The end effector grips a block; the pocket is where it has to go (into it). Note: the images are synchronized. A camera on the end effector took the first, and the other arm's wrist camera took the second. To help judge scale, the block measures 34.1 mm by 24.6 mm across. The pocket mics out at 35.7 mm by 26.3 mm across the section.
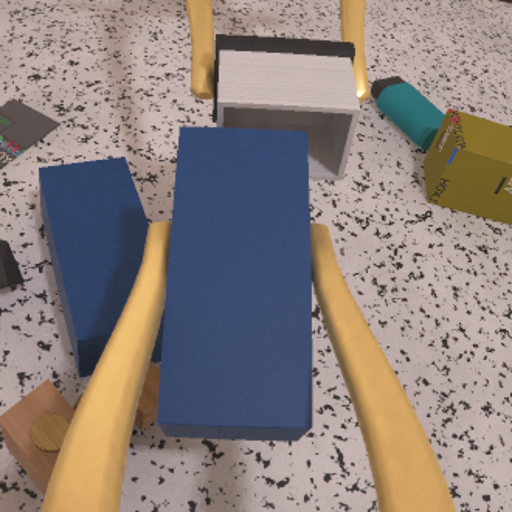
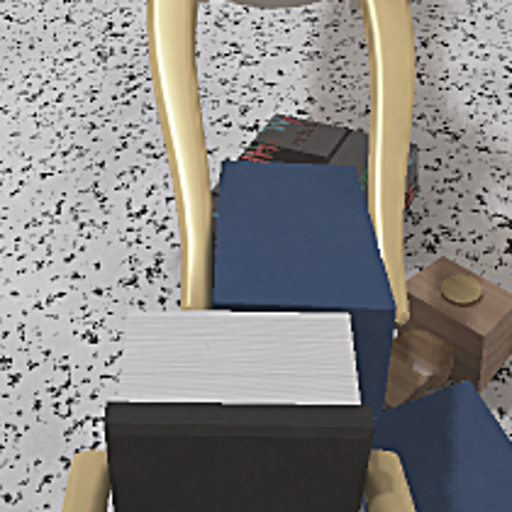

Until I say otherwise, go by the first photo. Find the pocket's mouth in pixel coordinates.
[284, 143]

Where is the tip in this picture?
[241, 152]

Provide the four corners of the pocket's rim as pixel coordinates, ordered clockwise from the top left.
[223, 107], [353, 114], [337, 176], [220, 171]

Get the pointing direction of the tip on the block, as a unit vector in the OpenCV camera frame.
[0.04, -0.90, 0.43]

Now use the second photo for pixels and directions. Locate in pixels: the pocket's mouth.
[237, 372]

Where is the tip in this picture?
[301, 362]

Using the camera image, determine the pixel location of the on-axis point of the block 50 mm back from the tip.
[290, 251]

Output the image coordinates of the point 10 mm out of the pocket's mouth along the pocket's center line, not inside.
[237, 338]

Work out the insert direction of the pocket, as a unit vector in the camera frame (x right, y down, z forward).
[-0.03, 0.74, -0.67]

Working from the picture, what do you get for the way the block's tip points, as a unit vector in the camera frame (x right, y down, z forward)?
[-0.04, 0.60, -0.80]

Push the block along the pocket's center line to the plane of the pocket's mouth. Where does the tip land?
[302, 376]

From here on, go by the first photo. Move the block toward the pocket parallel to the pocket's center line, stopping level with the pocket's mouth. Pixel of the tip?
[241, 143]

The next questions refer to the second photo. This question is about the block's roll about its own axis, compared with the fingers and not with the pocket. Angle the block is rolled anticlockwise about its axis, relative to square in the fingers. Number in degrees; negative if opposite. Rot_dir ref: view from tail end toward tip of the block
0

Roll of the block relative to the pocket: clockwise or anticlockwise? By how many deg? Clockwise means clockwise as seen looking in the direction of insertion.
anticlockwise, 1°

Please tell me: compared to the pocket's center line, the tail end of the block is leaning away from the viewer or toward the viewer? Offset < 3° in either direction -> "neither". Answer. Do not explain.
away

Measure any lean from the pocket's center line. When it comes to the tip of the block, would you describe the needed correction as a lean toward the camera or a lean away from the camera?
Away
